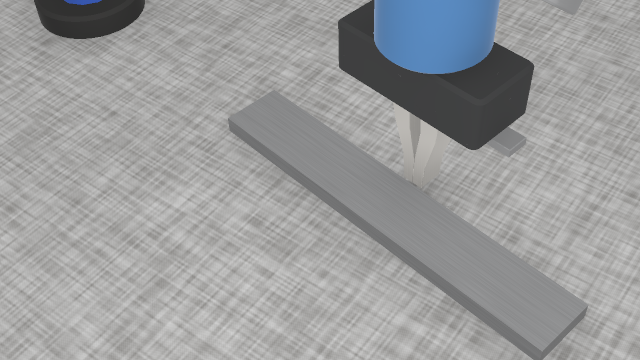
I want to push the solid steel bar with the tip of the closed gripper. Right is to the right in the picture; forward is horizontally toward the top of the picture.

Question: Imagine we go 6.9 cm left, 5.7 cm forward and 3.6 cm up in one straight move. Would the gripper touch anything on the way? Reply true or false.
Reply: false
